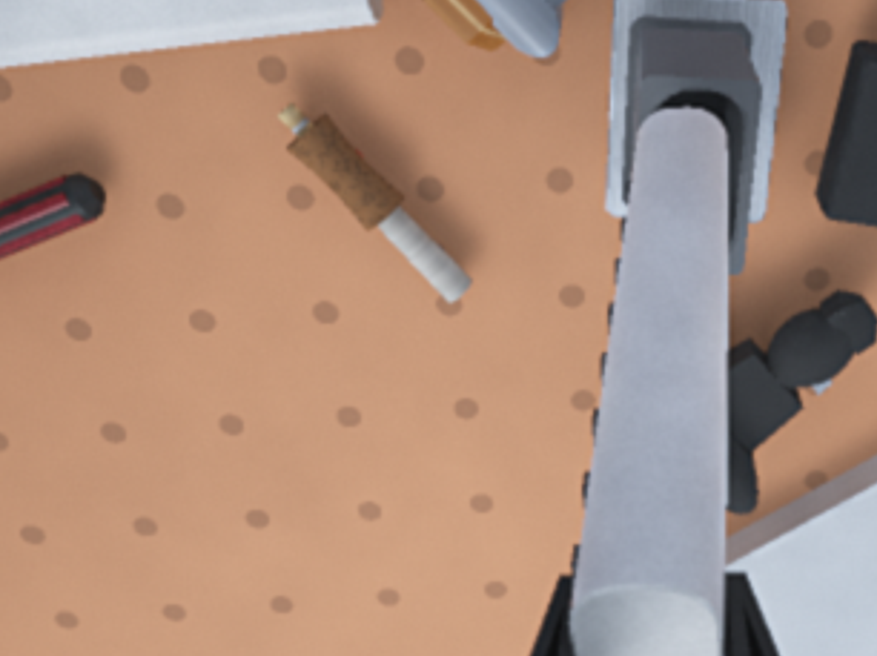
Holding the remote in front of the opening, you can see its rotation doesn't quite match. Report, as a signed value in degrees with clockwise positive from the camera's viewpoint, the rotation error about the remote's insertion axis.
-6 degrees
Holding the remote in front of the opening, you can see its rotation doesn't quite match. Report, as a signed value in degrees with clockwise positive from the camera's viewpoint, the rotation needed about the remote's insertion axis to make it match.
+6 degrees
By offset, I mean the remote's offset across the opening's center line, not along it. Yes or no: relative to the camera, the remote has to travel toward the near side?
No
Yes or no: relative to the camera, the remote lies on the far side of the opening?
No
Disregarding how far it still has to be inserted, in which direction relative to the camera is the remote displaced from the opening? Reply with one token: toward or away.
toward
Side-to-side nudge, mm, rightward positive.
2 mm
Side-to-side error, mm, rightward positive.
-2 mm
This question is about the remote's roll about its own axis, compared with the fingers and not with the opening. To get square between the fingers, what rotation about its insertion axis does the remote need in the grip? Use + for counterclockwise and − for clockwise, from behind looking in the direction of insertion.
-2°
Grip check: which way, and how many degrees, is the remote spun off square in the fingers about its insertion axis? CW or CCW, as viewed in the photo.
CCW 2°
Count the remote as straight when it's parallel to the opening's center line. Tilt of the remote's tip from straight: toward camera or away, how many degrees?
Toward, 9°
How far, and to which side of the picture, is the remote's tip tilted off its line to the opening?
6° to the right
